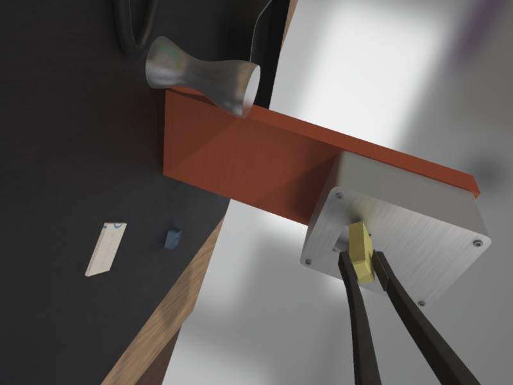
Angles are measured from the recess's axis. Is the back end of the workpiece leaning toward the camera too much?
Yes
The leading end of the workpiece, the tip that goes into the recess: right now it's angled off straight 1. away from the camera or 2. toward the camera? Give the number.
1
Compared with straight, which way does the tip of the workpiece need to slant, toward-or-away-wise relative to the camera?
Toward the camera
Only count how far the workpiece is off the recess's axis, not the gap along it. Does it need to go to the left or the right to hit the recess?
left
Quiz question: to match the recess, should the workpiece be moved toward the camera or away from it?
Away from it
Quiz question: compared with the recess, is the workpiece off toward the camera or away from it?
Toward it
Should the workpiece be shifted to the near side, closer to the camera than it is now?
No
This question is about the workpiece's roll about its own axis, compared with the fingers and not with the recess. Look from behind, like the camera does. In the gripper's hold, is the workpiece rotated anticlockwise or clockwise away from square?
It's rotated anticlockwise by 28 degrees.
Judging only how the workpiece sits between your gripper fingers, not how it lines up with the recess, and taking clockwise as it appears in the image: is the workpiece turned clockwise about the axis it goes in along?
No
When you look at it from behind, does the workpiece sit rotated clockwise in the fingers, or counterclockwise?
counterclockwise
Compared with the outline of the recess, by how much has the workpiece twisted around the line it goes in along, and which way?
Anticlockwise, 41°.
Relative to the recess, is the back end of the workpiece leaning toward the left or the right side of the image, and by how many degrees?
Toward the right side, 4 degrees
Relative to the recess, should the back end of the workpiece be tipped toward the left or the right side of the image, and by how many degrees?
Toward the left side, 4 degrees
